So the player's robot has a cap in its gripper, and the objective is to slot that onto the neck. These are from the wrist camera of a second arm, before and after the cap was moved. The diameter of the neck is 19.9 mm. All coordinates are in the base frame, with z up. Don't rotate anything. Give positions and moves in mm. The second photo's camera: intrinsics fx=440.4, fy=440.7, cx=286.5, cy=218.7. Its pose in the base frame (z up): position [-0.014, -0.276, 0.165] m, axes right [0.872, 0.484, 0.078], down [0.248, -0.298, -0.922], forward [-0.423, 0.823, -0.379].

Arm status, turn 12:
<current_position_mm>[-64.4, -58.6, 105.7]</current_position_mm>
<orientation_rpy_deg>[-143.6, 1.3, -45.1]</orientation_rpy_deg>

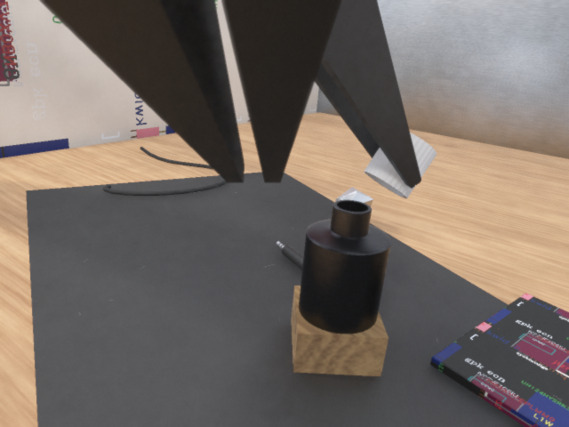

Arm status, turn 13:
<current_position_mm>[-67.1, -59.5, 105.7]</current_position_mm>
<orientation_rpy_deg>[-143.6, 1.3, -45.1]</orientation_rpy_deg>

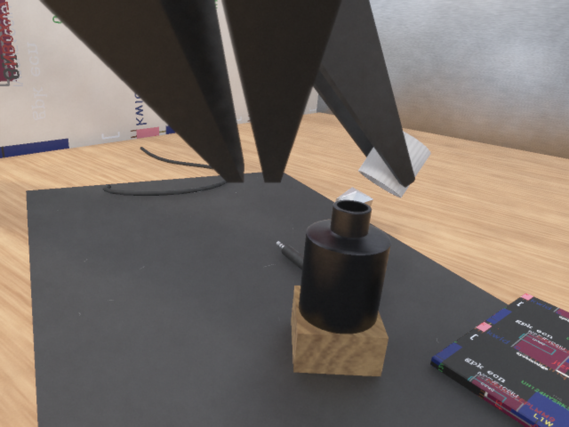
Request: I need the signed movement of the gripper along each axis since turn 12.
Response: [-2.7, -0.9, 0.0]

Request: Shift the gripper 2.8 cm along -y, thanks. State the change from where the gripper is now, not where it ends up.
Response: [0.0, -28.0, 0.0]

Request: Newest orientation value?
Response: [-143.6, 1.3, -45.1]
